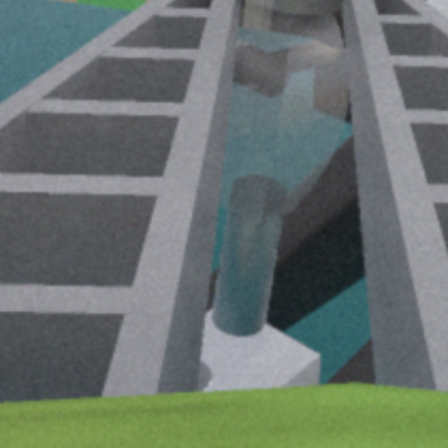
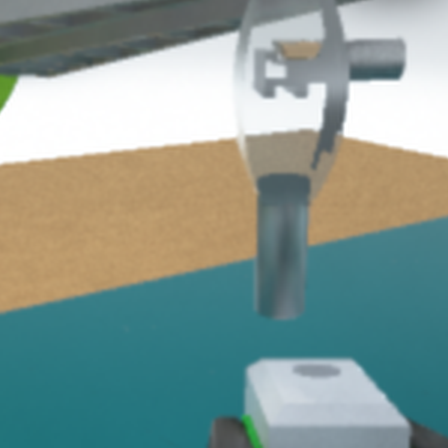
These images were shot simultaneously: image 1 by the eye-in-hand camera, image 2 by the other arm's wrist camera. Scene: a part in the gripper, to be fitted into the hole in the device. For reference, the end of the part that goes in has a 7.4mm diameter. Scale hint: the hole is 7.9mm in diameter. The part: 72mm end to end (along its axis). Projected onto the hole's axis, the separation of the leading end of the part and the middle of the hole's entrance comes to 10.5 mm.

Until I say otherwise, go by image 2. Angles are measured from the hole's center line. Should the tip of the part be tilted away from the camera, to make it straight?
No

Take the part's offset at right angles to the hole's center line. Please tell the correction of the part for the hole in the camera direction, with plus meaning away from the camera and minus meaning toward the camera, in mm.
+4.8 mm

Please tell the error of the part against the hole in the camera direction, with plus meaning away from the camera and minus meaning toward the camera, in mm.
-4.8 mm
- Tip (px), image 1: [237, 321]
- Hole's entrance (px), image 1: [184, 375]
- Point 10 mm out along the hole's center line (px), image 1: [184, 316]
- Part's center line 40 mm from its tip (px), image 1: [282, 48]
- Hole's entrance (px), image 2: [315, 369]
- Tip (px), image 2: [279, 310]
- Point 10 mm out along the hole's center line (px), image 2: [318, 308]
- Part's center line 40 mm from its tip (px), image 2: [288, 29]
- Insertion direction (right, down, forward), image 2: [0.00, 0.97, 0.25]
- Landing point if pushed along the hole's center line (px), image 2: [276, 376]
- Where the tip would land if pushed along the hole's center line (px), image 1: [236, 384]

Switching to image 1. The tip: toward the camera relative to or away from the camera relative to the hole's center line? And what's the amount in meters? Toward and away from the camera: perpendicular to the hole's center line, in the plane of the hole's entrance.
Toward, 0.0021 m

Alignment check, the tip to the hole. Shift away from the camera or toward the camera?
Away
